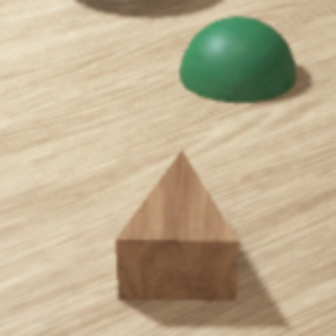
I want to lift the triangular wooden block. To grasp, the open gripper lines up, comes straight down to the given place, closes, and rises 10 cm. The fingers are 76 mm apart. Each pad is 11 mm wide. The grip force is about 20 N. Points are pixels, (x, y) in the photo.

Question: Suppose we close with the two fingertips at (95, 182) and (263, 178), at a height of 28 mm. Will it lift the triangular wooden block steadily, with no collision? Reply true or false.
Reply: true
